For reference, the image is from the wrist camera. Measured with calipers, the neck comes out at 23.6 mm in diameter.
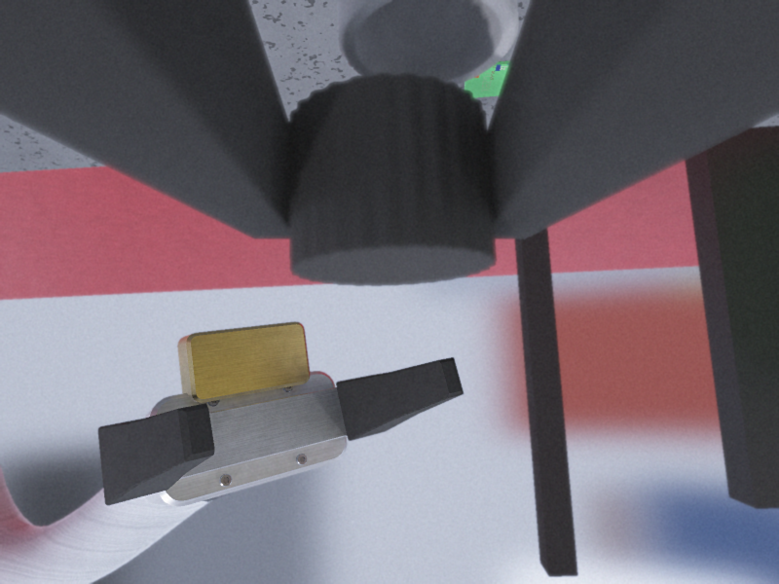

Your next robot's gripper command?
Shift the held lid 6.2 mm right and 7.2 mm towards the camera. Then slide it straight on.
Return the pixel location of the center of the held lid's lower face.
(387, 128)
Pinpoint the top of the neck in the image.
(427, 44)
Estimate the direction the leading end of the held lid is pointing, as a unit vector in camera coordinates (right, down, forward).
[-0.04, -0.99, 0.14]
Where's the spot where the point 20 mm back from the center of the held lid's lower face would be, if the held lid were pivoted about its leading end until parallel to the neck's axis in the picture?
(392, 263)
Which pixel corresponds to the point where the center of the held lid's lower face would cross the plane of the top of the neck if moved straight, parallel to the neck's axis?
(385, 77)
